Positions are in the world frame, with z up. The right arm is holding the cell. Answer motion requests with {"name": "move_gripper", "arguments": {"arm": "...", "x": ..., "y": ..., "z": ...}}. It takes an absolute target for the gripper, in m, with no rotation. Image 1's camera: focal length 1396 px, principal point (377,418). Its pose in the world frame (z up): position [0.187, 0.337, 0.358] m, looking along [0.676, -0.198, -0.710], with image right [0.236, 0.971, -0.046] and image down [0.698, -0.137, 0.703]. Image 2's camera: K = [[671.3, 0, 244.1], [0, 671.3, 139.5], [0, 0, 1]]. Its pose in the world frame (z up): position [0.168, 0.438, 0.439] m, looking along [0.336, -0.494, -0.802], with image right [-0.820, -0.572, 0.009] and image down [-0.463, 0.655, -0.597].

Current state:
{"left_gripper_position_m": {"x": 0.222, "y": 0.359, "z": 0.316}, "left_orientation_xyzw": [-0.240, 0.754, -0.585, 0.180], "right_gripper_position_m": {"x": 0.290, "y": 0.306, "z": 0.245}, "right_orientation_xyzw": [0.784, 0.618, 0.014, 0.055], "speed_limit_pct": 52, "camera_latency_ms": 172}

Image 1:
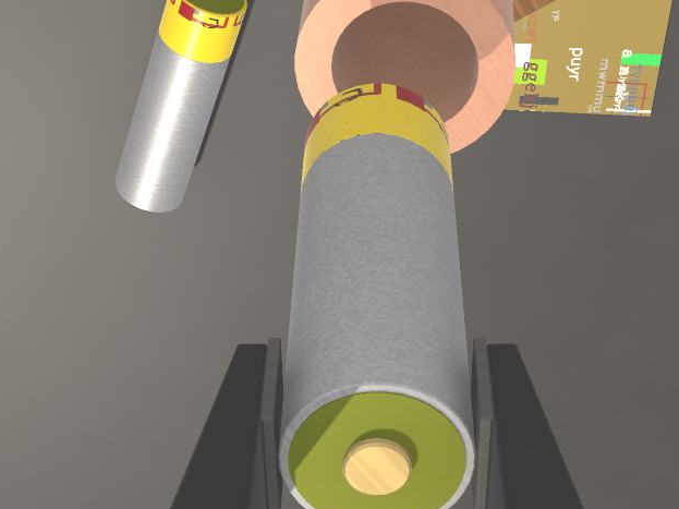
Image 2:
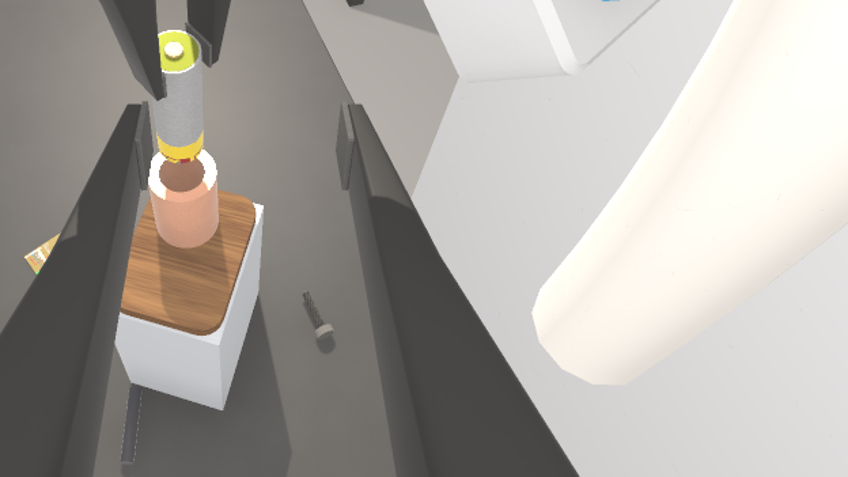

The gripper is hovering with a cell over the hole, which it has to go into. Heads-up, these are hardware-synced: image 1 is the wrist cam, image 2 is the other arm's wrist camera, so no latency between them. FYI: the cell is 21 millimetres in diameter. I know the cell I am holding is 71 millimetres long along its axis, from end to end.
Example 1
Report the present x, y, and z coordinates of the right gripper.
{"x": 0.290, "y": 0.306, "z": 0.245}
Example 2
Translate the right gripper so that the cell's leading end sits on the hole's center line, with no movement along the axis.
{"name": "move_gripper", "arguments": {"arm": "right", "x": 0.288, "y": 0.310, "z": 0.245}}
